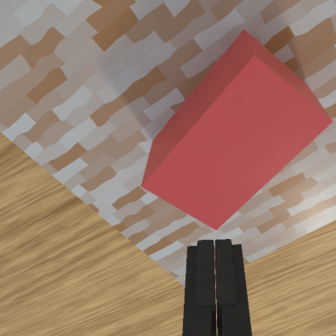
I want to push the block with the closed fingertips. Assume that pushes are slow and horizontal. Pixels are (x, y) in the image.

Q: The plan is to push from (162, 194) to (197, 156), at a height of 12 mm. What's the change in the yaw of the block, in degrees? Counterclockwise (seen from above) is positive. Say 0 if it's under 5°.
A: 0
